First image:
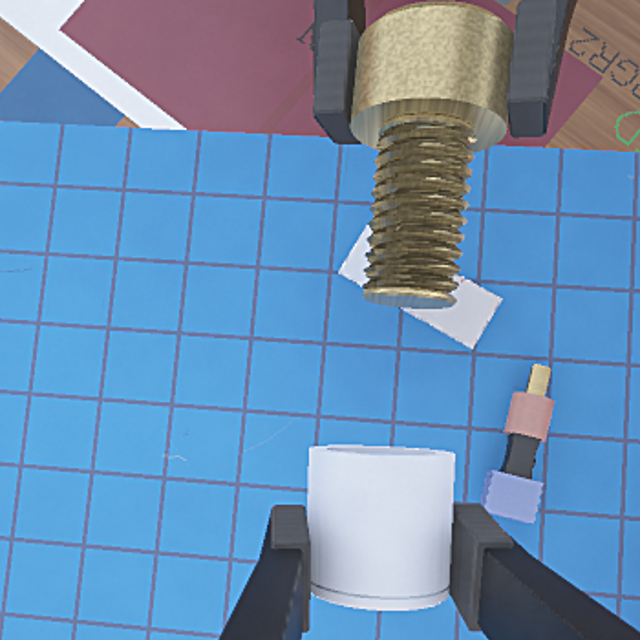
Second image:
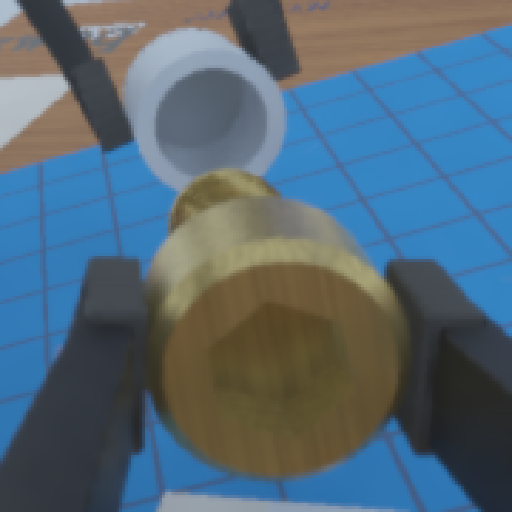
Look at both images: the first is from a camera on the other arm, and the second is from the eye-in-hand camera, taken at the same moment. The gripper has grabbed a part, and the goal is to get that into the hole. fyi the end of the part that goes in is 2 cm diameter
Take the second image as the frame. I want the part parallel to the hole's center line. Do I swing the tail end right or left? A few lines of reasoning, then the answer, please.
Leading end at (226, 224)
50 mm back along its center line: (277, 363)
If it were straight, that would be at (306, 361)
The difference has a component of 28.7 px left
At about 8.49 px/mm, that's 28.7 / 8.49 = 3.4 mm
Its tail end leans asin(3.4 / 50) = 4° that way, so its leading end points right
=> right
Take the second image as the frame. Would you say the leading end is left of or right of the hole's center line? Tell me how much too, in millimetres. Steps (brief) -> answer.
Leading end at (226, 224), hole at (211, 124)
Gap along the axis ≈ 30.2 mm
Pushed straight in, it lands at (197, 173)
Its miss has a component of 12.7 px left
Scale that way ≈ 5.27 px/mm
Offset = 12.7 / 5.27 = 2.4 mm
=> 2.4 mm left
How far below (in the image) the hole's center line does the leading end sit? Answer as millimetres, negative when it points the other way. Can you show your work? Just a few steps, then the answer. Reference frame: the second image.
Leading end at (226, 224), hole at (211, 124)
Gap along the axis ≈ 30.2 mm
Pushed straight in, it lands at (197, 173)
Its miss has a component of 49.0 px down in the image
Scale that way ≈ 5.15 px/mm
Offset = 49.0 / 5.15 = 9.5 mm
=> 9.5
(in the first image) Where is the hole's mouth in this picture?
(381, 450)
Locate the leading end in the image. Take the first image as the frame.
(408, 302)
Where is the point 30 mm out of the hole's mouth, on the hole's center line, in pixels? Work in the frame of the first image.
(386, 296)
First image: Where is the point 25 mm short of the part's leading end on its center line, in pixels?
(421, 178)
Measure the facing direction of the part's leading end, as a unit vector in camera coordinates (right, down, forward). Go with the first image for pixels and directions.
[-0.09, 0.99, 0.07]
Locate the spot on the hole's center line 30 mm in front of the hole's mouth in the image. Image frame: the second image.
(243, 167)
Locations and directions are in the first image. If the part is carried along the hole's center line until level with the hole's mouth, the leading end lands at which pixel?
(402, 448)
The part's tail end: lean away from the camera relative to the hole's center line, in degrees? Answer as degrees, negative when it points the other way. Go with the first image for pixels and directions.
-1
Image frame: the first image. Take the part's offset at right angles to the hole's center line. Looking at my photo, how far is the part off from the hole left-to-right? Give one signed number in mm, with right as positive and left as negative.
+4.3 mm
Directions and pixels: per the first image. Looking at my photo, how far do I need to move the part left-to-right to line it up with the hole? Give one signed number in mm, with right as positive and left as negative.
-4.3 mm
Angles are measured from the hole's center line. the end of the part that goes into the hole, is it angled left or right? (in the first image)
left
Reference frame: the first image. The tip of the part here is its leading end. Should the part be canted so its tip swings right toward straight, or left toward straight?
Right
